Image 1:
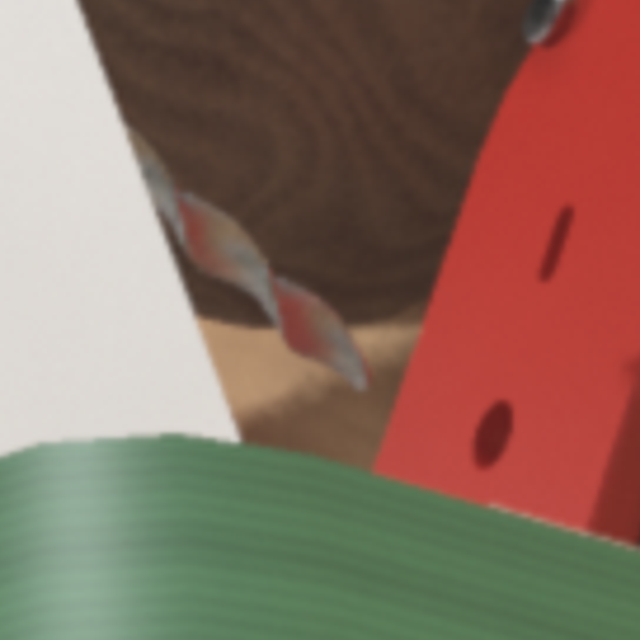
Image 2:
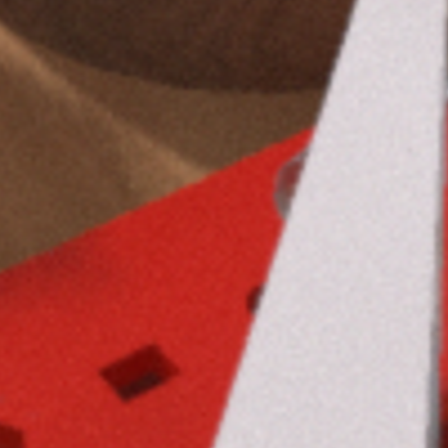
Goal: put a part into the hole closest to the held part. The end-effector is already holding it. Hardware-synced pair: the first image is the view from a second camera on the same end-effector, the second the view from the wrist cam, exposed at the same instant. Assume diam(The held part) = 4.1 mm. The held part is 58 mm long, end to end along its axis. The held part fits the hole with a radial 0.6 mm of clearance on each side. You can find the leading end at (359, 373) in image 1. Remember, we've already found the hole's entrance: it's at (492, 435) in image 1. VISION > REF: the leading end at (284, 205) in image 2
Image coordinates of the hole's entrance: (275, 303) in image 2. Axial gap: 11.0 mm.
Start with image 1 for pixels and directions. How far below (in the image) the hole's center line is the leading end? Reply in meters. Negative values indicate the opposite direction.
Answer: 0.000

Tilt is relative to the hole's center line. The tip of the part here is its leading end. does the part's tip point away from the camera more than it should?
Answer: yes

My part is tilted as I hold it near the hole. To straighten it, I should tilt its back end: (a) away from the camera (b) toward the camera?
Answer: a

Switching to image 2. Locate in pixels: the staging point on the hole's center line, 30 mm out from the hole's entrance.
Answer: (302, 45)

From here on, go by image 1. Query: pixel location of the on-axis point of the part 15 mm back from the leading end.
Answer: (224, 252)

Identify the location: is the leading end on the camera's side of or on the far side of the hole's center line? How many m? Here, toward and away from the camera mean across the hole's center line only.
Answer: 0.001 m to the far side

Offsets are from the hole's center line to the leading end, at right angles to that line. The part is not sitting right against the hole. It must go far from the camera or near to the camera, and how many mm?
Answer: Near to the camera, by 1 mm.

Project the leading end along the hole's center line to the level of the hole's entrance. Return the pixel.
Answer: (489, 426)

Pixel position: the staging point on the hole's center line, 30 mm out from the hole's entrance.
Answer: (126, 285)

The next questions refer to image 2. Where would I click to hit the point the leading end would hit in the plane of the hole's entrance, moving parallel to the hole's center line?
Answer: (275, 294)
